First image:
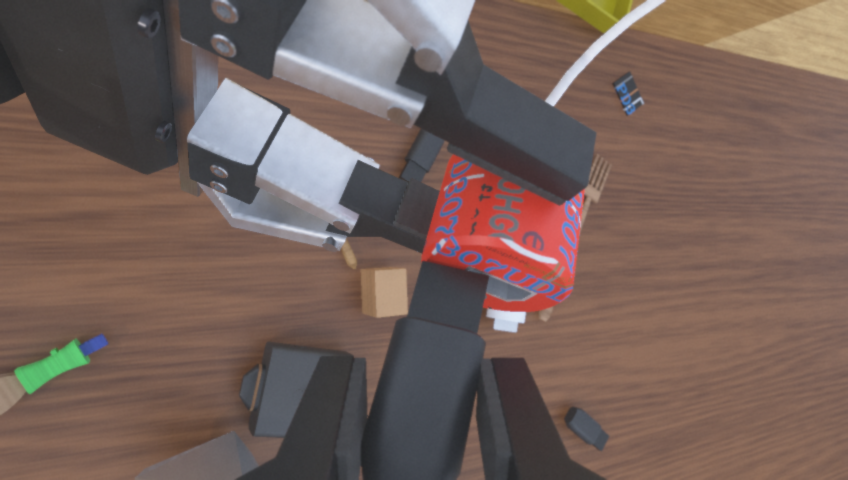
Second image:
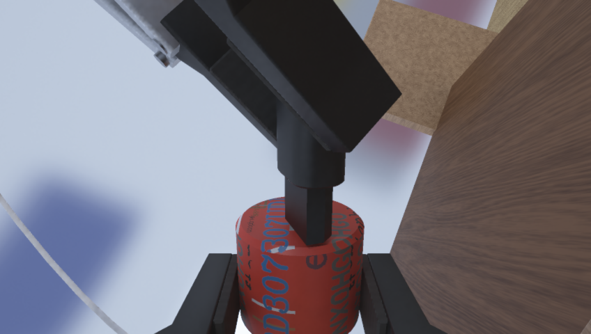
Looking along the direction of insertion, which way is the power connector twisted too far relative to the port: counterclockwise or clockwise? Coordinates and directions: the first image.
counterclockwise
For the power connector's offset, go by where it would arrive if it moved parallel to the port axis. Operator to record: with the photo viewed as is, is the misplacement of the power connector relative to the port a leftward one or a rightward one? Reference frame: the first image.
Leftward
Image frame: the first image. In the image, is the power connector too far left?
Yes
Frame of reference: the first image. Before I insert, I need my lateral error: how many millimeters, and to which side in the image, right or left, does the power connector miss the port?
9.0 mm, left
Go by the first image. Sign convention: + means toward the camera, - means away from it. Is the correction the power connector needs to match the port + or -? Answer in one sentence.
The correction is -.
